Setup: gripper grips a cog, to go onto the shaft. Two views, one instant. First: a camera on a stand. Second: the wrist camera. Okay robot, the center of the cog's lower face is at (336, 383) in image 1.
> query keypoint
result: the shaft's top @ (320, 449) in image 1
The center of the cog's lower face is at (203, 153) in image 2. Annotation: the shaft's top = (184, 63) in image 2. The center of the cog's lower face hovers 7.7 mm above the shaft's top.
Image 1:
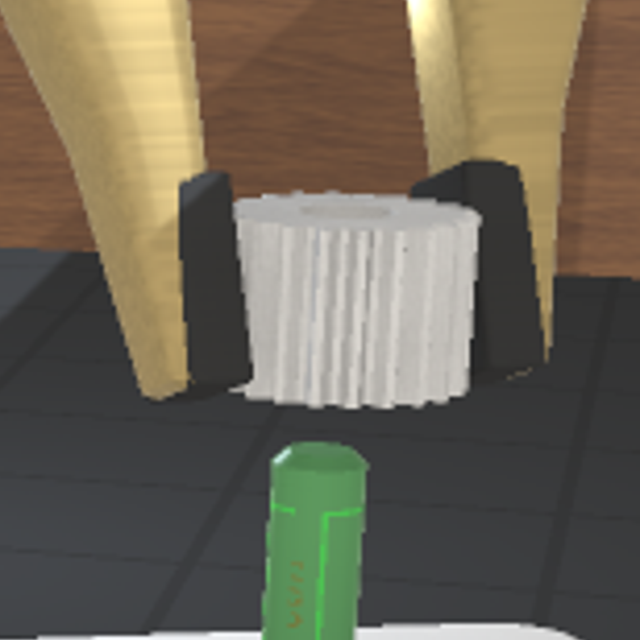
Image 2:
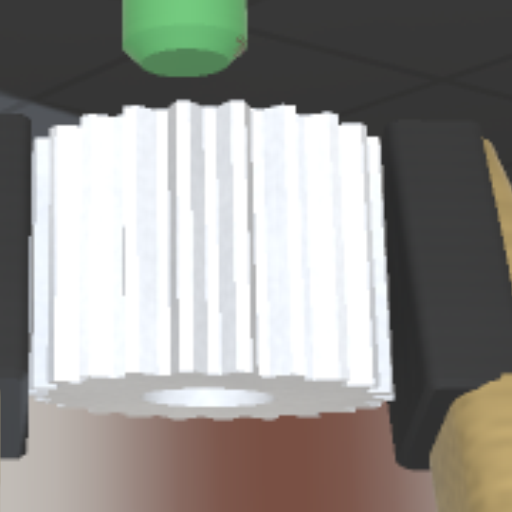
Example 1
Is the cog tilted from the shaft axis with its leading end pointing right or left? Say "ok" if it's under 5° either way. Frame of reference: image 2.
ok
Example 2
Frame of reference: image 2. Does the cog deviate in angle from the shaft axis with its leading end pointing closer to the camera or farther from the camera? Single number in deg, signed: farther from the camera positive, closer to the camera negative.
0
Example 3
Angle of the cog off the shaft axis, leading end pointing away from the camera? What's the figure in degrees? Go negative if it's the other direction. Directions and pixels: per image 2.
0
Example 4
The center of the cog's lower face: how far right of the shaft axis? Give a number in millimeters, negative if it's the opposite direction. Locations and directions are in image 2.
+1
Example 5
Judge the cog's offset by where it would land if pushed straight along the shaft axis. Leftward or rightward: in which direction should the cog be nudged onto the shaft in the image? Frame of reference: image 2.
Leftward
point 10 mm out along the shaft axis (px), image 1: (326, 364)
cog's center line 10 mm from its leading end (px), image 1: (341, 297)
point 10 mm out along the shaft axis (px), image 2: (186, 179)
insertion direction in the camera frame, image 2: [0.03, -0.95, 0.30]
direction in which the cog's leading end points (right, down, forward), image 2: [0.03, -0.95, 0.30]
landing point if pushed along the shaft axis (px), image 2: (201, 63)
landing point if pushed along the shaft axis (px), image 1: (332, 448)
